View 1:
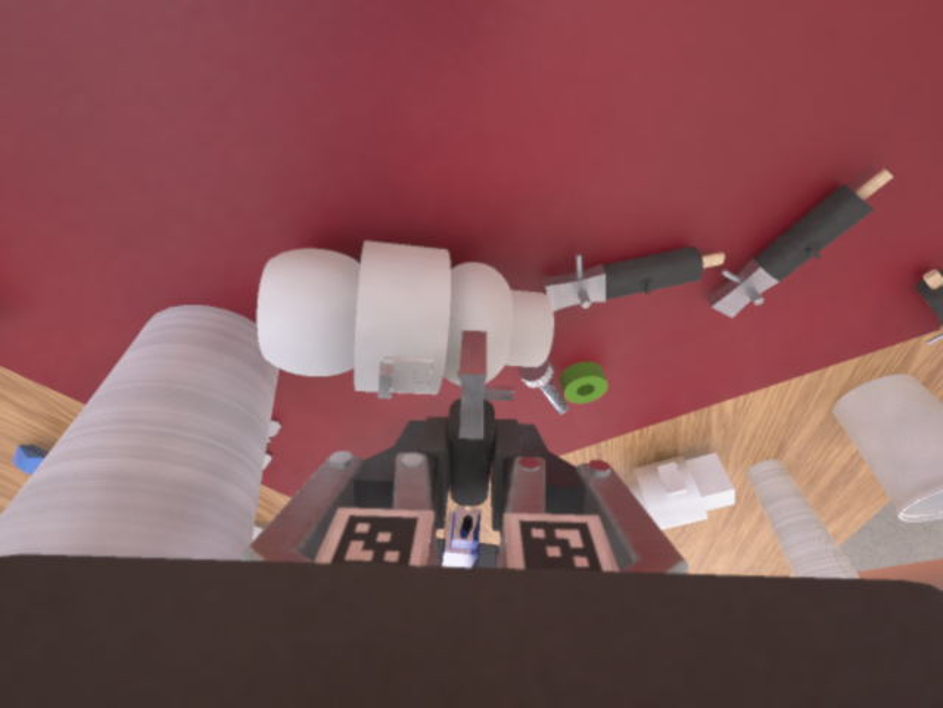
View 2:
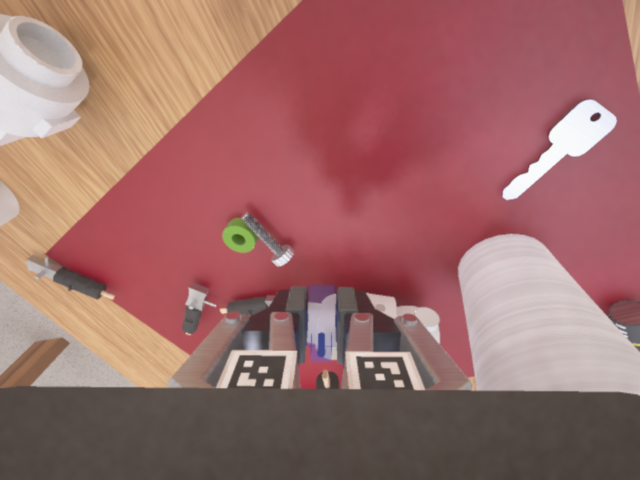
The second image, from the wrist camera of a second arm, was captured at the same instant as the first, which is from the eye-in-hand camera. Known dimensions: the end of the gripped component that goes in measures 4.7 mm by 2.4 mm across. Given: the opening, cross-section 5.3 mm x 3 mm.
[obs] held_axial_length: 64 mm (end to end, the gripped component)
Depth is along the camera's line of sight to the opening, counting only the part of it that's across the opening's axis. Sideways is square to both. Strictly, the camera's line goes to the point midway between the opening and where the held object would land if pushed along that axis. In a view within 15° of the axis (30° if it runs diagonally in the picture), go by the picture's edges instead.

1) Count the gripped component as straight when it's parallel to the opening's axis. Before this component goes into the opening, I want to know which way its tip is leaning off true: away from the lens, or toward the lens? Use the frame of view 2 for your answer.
Toward the lens

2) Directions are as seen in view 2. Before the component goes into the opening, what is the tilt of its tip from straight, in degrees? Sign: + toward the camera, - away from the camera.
+10°

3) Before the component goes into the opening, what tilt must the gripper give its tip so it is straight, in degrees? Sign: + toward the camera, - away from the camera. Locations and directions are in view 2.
-10°

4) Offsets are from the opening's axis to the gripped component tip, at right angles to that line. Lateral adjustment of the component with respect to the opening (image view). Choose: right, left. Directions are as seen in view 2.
Left

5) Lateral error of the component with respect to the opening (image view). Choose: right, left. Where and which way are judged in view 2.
Right

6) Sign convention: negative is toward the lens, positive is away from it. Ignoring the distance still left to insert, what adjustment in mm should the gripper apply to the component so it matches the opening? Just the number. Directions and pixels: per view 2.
-1

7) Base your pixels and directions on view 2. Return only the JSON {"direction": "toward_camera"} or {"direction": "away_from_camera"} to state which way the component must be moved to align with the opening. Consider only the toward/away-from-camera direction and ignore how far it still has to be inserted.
{"direction": "toward_camera"}

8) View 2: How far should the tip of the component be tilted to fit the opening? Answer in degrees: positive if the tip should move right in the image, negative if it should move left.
+7°
